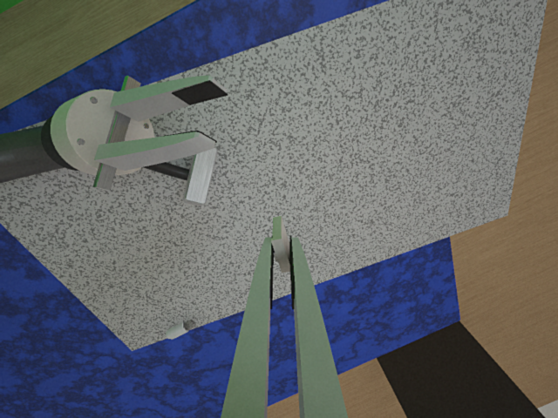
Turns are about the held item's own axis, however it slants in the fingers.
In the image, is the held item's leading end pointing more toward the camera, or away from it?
Away
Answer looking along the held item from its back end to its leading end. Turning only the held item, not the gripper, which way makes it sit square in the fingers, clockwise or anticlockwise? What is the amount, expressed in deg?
14° clockwise
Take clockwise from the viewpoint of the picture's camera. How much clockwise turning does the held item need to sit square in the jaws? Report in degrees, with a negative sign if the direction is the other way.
14
